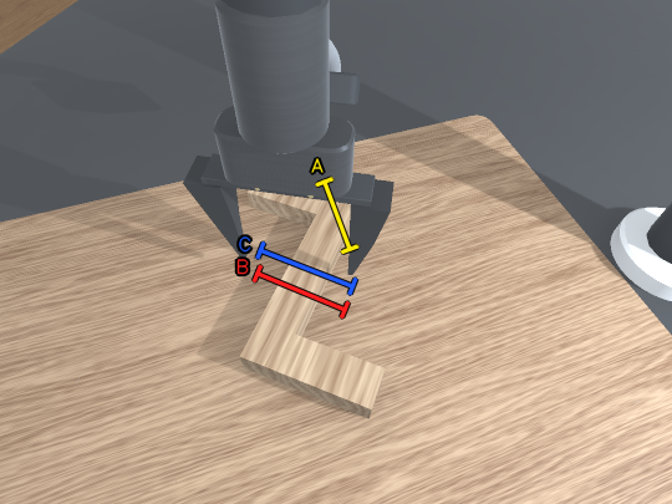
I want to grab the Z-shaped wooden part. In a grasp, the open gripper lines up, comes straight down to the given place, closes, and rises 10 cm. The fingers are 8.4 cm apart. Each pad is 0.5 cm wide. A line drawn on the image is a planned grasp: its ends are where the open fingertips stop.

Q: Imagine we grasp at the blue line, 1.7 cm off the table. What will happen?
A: It's held firmly, and lifts cleanly.
